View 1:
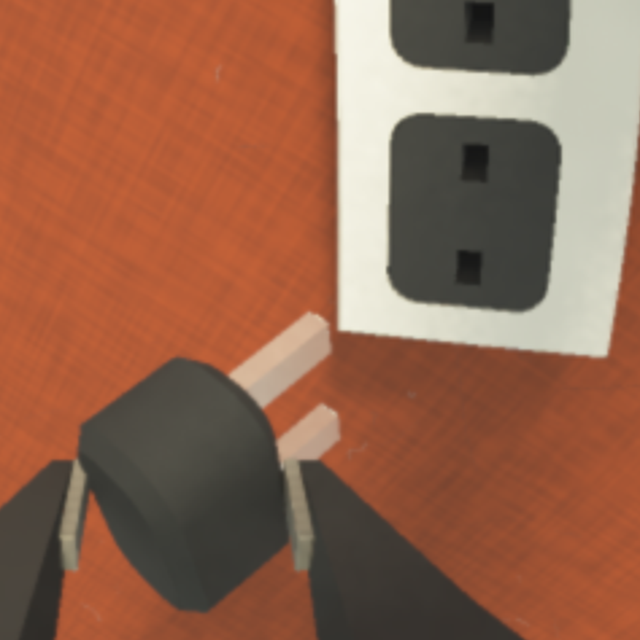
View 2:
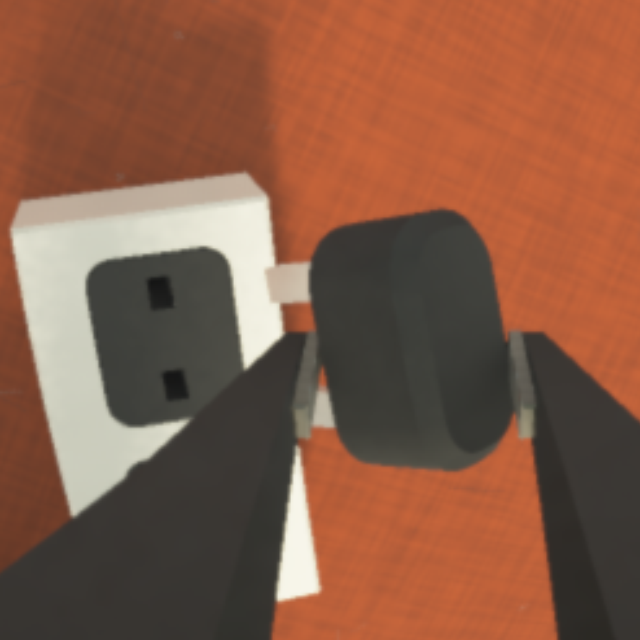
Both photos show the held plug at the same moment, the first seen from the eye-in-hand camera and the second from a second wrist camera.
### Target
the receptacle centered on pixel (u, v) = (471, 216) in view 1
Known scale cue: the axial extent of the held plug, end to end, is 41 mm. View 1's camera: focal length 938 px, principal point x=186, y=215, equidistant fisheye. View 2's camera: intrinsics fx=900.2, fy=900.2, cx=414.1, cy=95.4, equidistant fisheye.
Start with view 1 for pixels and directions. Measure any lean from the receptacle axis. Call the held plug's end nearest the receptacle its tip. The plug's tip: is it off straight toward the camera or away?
Toward, by 22°.

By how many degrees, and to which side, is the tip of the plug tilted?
27° to the right

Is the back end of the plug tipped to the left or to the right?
left

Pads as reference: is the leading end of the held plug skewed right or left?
Right

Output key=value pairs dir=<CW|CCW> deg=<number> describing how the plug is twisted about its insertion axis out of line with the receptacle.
dir=CW deg=3

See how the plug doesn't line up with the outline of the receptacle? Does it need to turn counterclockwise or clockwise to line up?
counterclockwise

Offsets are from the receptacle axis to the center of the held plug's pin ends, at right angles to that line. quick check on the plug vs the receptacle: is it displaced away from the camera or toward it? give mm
away from the camera, 15 mm

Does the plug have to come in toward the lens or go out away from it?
in
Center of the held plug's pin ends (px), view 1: x=327, y=377
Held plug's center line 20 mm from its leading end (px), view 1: x=236, y=452
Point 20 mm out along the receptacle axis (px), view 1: x=462, y=265
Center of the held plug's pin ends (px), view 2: x=285, y=345
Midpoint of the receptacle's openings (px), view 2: x=167, y=340
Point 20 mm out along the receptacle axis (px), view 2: x=176, y=374
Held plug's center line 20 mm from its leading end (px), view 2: x=366, y=343
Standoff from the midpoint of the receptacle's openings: 41 mm
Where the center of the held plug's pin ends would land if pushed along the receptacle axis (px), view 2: x=245, y=279
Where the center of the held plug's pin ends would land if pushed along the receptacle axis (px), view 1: x=373, y=260

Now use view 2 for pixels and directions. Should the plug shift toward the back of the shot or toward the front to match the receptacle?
Toward the back

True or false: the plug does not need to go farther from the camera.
False

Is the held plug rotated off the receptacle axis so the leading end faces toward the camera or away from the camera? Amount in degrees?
7° away

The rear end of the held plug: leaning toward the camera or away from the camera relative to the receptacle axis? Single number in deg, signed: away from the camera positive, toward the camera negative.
-7
